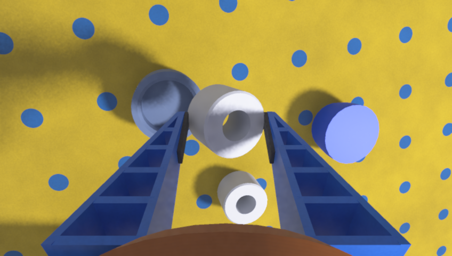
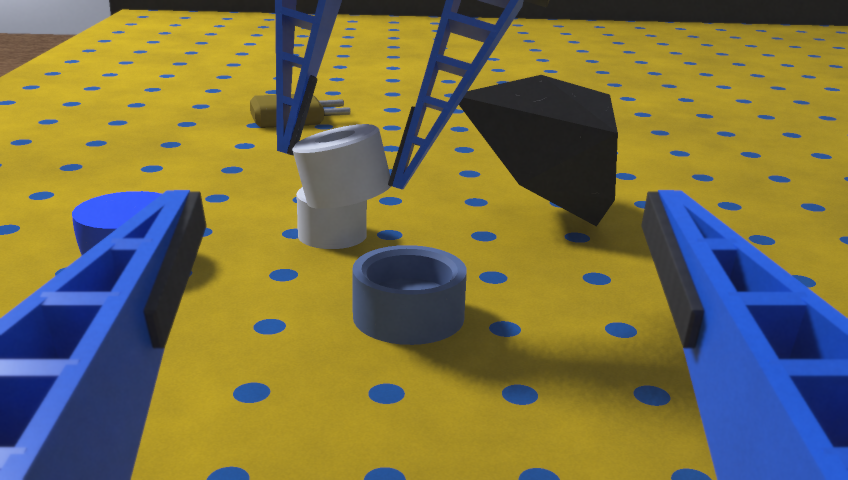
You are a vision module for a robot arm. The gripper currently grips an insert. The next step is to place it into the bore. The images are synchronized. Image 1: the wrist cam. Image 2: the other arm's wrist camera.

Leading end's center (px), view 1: x=216, y=115
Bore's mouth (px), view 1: x=169, y=108
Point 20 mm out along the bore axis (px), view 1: x=171, y=116
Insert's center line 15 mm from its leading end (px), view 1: x=231, y=123
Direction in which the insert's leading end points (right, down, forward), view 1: [-0.46, -0.27, 0.84]
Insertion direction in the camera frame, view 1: [-0.23, -0.26, 0.94]
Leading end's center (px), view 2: x=349, y=193
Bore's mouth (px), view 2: x=409, y=268
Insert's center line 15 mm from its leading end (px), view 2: x=338, y=149
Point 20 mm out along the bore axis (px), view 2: x=410, y=214
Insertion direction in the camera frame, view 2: [-0.03, 0.92, 0.40]
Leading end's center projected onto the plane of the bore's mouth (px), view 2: x=350, y=263
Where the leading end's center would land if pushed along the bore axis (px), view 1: x=206, y=104
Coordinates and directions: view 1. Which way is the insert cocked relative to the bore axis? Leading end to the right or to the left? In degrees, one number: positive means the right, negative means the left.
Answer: -14
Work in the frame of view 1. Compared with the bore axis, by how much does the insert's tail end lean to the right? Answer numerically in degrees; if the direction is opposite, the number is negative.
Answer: 14
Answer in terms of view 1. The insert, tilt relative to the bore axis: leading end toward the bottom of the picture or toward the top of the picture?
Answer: Up
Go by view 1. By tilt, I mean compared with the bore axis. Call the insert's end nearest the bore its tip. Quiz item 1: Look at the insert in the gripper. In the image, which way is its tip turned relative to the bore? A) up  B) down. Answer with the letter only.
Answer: A
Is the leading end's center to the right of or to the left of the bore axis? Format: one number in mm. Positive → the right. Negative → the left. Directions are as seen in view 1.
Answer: 20.7
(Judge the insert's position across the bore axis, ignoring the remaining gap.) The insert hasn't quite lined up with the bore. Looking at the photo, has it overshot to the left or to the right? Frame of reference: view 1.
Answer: It has overshot to the right.
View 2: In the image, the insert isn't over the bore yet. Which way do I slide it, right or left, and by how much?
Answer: Right, 20.4 mm
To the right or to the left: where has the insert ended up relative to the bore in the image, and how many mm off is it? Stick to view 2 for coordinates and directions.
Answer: To the left, 20.4 mm
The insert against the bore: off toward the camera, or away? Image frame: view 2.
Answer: away
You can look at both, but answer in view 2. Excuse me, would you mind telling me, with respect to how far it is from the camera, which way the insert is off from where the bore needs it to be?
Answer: Too far from the camera
